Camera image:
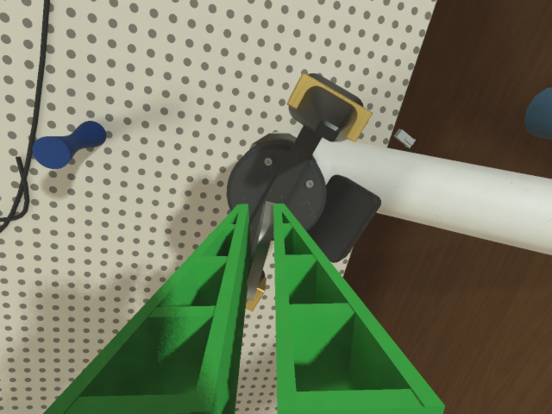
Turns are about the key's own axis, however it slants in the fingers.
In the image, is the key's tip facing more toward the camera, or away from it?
Away
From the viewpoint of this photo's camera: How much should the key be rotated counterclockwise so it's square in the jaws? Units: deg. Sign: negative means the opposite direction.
16
